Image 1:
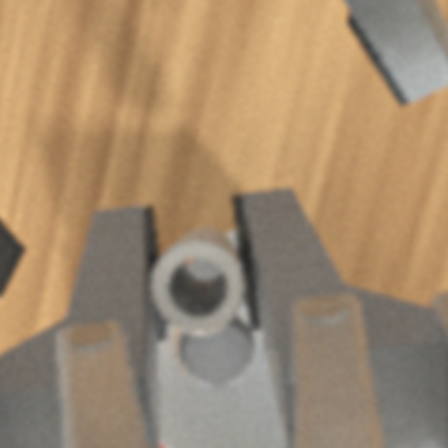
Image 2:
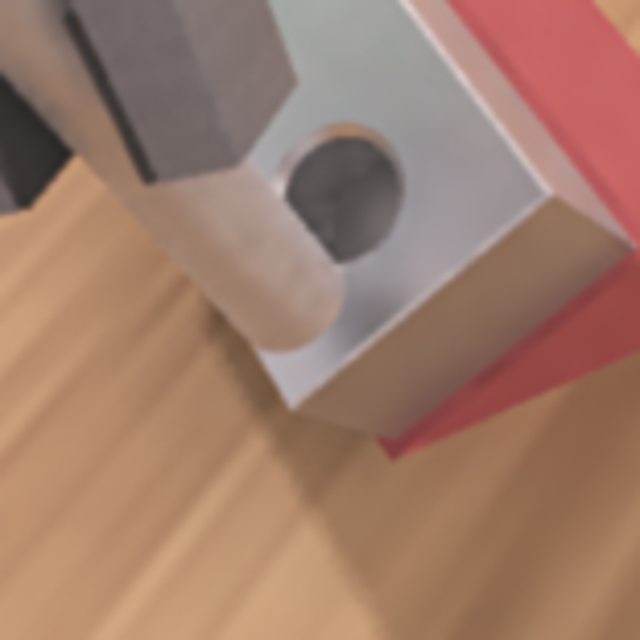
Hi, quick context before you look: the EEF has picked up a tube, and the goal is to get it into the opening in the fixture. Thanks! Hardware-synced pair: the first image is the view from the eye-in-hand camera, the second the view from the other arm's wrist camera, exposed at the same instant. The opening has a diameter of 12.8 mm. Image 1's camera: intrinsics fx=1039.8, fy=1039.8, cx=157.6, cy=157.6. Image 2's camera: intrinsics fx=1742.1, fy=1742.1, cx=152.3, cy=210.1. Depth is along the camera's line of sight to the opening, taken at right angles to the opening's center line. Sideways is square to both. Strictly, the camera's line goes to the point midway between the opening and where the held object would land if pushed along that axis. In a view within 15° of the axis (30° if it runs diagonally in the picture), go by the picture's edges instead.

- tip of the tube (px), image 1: [205, 259]
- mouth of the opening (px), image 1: [216, 343]
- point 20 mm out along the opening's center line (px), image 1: [211, 313]
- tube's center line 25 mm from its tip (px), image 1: [202, 269]
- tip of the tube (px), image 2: [292, 303]
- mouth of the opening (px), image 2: [334, 197]
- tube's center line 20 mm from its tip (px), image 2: [181, 174]
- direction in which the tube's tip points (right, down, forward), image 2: [0.51, 0.56, 0.65]
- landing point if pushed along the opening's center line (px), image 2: [337, 320]
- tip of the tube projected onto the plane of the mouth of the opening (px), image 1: [207, 274]
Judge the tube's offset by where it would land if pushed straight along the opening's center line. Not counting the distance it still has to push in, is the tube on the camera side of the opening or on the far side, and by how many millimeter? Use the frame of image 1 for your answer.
On the far side, 12.1 mm.
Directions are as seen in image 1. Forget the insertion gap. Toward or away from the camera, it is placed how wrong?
Too far away from the camera
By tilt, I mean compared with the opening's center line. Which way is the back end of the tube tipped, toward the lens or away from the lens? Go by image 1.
Toward the lens
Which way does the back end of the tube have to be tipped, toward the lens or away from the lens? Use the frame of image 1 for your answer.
Away from the lens
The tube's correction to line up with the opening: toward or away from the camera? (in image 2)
Away
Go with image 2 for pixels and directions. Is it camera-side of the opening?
Yes.
